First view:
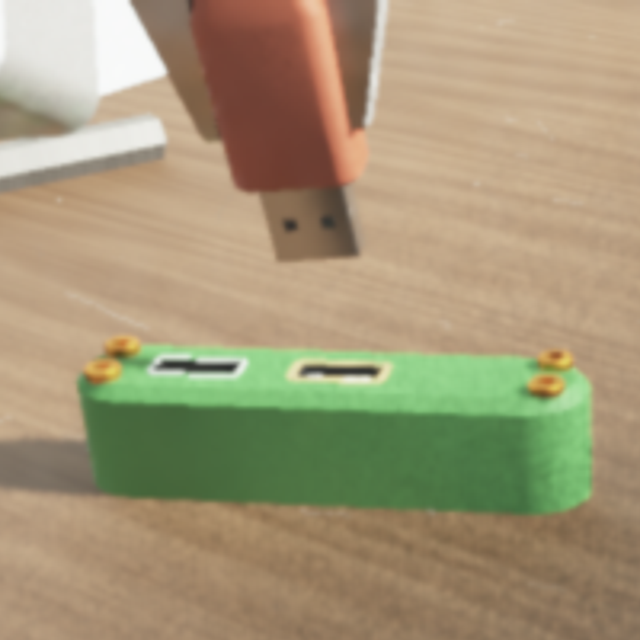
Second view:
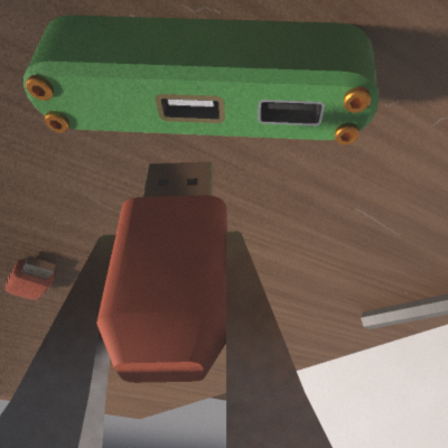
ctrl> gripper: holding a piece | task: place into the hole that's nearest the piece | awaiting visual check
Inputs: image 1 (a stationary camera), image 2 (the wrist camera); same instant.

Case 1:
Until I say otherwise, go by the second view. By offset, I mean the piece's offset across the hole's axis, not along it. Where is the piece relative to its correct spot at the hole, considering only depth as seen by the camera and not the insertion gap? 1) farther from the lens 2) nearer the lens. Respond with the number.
2

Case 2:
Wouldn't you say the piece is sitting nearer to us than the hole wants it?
Yes

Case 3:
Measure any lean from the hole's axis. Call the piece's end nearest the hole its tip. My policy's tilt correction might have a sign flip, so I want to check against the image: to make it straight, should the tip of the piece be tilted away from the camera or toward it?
The tip should be tilted toward the camera.

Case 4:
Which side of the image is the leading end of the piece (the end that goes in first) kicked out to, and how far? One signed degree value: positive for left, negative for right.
3°

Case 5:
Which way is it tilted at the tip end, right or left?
left

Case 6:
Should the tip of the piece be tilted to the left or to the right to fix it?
The tip should be tilted to the right.
